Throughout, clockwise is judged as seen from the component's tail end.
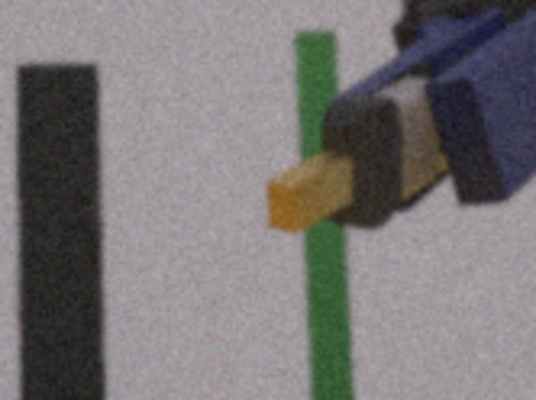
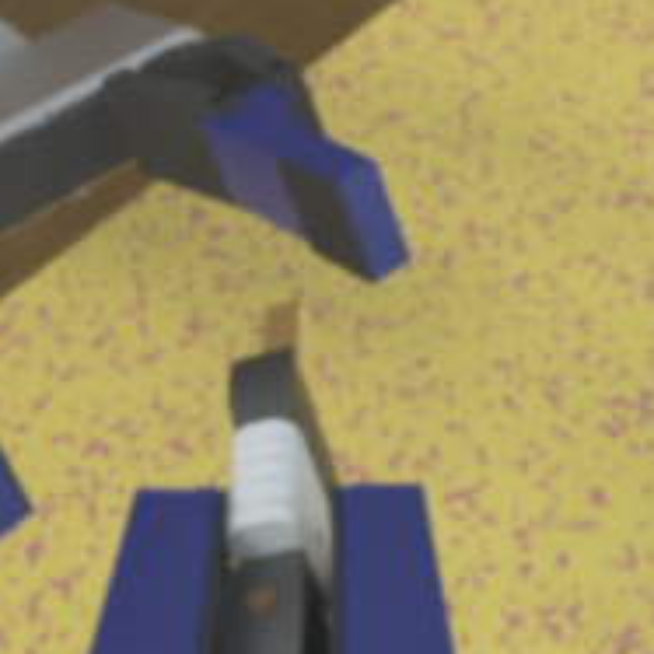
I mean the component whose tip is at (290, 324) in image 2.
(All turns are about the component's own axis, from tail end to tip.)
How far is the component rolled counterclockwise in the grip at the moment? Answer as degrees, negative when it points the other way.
14.9
